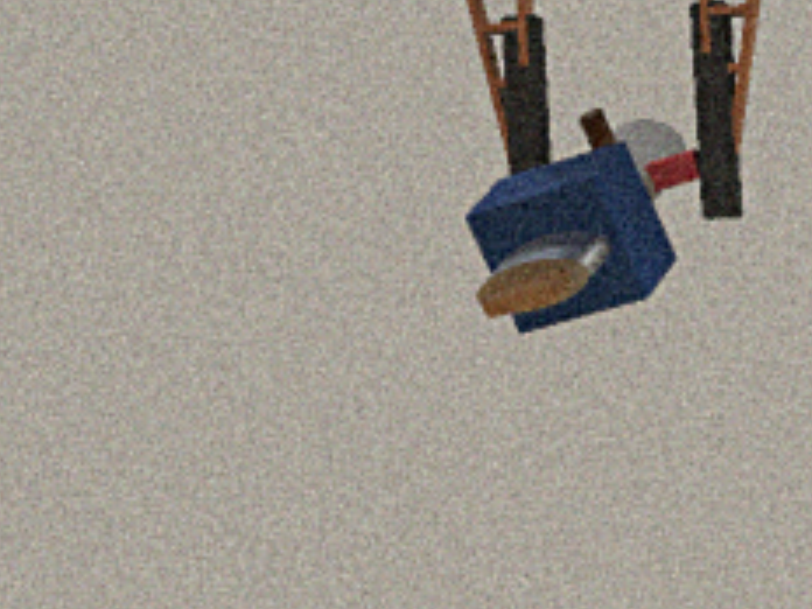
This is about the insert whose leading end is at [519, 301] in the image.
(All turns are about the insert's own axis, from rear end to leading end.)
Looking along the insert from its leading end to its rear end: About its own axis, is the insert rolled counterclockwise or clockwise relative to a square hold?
counterclockwise
